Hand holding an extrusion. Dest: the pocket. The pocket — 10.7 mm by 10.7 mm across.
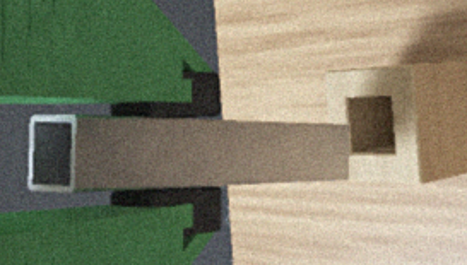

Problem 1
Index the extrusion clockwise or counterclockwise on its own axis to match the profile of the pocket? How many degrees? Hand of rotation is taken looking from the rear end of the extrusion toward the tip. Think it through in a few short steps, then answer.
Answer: Across its tip, its midline runs from (326, 124) to (326, 179)
Matched to the pocket, that would run from (326, 124) to (326, 179)
So it's rolled about 0°
Answer: 0°
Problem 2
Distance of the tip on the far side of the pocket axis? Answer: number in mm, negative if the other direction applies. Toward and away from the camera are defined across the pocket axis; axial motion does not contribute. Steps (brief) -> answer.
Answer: Tip at (326, 151), pocket at (369, 125)
Gap along the axis ≈ 9.3 mm
Pushed straight in, it lands at (359, 146)
Its miss has a component of 13.9 px to the far side
Scale that way ≈ 4.09 px/mm
Offset = 13.9 / 4.09 = 3.4 mm
Answer: 3.4
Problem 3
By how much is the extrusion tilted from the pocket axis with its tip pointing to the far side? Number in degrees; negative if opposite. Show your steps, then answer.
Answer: If it were straight, the extrusion would be seen about 43° from end-on
It's seen about 37° from end-on
Its rear end leans 43 - 37 = 6° to the near side, so its tip points to the far side
Answer: 6
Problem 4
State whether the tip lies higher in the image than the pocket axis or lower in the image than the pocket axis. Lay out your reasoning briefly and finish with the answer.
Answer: Tip at (326, 151), pocket at (369, 125)
Gap along the axis ≈ 9.3 mm
Pushed straight in, it lands at (359, 146)
Its miss has a component of 19.0 px toward the bottom of the picture
Scale that way ≈ 5.36 px/mm
Offset = 19.0 / 5.36 = 3.5 mm
Answer: lower
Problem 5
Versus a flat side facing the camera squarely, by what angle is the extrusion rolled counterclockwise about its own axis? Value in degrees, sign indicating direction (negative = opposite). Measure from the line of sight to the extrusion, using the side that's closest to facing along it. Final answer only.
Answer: 0
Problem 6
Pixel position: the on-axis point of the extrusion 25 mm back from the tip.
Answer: (232, 152)
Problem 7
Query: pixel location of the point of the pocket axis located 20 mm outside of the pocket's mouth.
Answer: (295, 136)
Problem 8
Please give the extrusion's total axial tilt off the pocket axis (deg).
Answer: 8°
